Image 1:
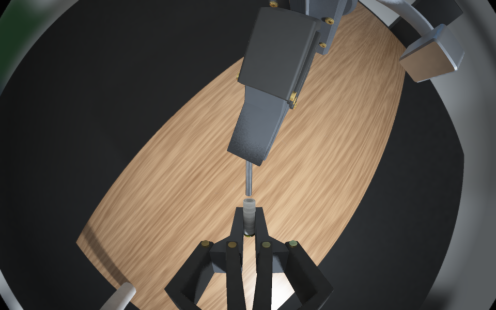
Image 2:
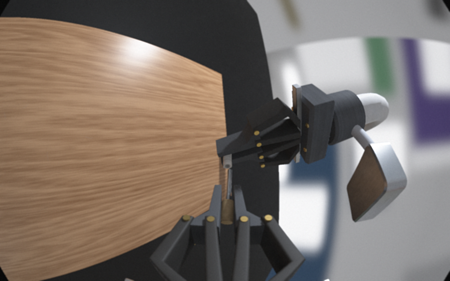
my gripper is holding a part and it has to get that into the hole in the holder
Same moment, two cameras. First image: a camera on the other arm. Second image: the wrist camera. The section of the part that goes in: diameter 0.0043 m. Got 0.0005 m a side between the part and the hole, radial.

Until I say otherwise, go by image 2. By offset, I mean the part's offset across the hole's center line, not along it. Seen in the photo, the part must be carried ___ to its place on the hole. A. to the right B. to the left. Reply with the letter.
B

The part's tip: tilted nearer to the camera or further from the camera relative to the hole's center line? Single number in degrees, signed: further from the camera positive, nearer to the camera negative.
0

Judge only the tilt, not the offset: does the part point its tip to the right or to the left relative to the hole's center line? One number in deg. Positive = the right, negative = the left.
3

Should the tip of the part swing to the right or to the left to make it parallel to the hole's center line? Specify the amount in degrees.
3 deg left

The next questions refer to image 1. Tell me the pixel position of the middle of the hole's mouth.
(249, 200)

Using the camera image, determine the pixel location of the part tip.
(248, 195)

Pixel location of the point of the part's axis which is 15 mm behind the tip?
(249, 173)

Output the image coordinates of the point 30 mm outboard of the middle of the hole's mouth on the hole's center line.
(249, 157)

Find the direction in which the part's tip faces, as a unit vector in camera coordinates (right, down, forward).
[-0.01, 0.99, 0.15]

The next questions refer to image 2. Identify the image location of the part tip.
(229, 170)

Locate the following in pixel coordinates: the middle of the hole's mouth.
(227, 166)

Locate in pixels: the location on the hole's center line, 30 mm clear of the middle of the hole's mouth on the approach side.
(227, 193)

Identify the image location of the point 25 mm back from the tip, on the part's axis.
(228, 192)

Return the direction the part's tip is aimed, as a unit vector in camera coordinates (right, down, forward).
[0.06, -0.67, 0.74]

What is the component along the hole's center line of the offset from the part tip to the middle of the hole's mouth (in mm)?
4.9

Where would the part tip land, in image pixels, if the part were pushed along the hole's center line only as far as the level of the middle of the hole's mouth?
(229, 166)

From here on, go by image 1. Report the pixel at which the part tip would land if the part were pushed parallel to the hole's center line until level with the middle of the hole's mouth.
(248, 201)
